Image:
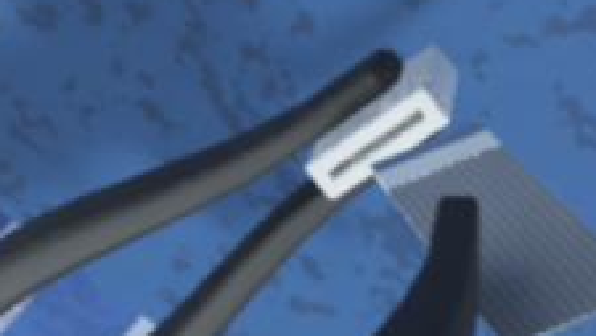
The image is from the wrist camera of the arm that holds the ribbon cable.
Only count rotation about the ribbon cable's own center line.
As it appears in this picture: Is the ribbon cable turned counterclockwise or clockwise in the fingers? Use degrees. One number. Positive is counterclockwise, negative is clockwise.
+16
